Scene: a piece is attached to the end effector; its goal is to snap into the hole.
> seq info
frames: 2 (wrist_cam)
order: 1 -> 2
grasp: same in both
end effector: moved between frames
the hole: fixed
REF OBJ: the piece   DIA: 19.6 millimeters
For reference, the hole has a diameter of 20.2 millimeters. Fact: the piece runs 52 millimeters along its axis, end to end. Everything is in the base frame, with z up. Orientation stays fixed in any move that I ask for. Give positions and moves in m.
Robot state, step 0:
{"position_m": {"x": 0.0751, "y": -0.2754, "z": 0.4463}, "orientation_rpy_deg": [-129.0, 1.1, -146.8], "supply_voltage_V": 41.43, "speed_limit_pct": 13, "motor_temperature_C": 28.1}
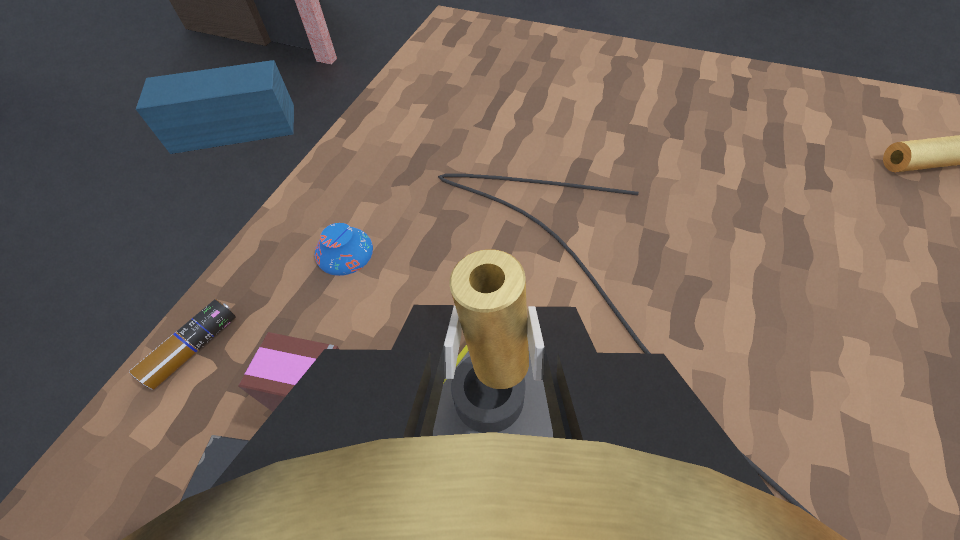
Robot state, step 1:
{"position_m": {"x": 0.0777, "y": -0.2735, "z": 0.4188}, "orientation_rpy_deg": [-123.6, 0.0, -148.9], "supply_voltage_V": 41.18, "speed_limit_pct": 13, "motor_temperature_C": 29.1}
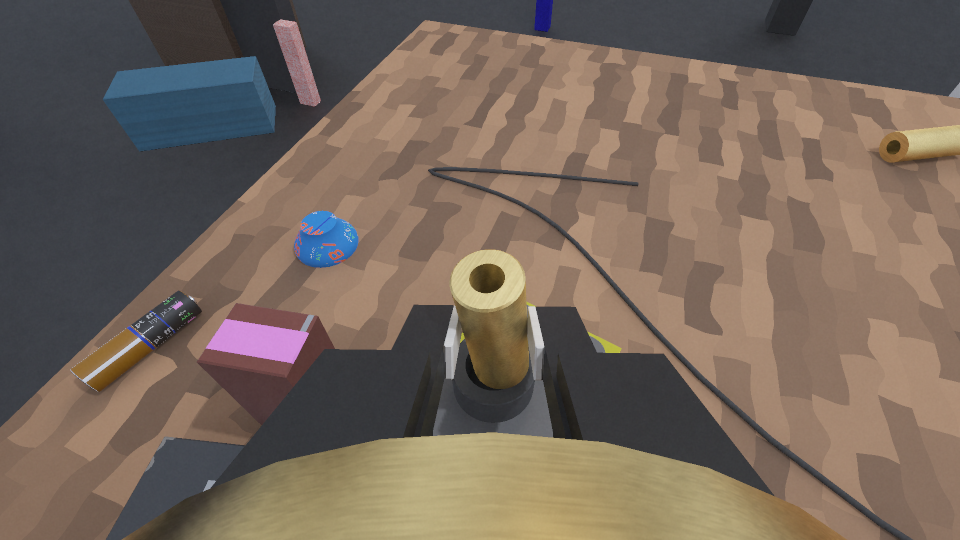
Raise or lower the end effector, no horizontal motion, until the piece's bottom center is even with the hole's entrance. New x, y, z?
{"x": 0.0777, "y": -0.2735, "z": 0.4162}
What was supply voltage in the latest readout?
41.18 V
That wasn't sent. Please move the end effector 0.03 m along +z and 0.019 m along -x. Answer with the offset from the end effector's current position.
{"x": -0.0190, "y": 0.0000, "z": 0.0300}
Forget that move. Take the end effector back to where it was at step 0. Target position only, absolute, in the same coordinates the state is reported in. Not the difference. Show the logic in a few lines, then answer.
Now at {"x": 0.0777, "y": -0.2735, "z": 0.4188}
Move by {"x": -0.0026, "y": -0.0019, "z": 0.0275}
x: 0.0777 - 0.0026 = 0.0751
y: -0.2735 - 0.0019 = -0.2754
z: 0.4188 + 0.0275 = 0.4463
Final answer: {"x": 0.0751, "y": -0.2754, "z": 0.4463}
